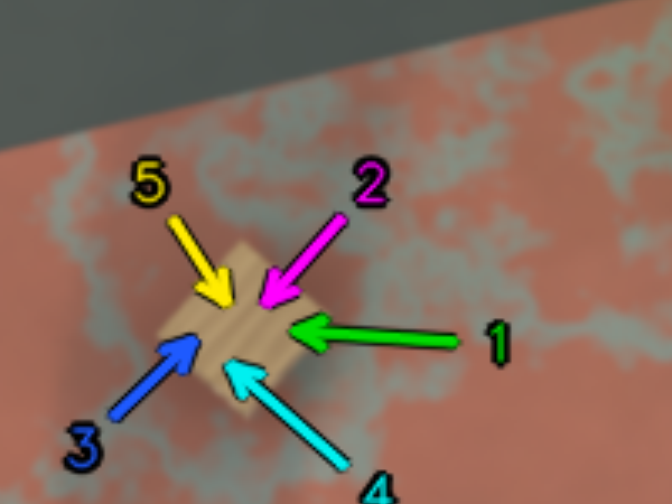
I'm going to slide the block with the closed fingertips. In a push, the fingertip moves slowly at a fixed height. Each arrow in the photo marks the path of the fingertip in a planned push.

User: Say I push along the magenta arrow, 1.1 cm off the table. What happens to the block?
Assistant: It slides along with almost no turn.
